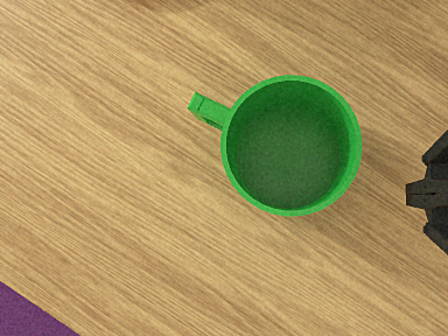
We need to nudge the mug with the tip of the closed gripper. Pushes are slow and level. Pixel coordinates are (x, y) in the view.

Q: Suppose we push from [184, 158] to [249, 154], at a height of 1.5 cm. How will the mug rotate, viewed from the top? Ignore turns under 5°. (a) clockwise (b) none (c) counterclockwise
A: b
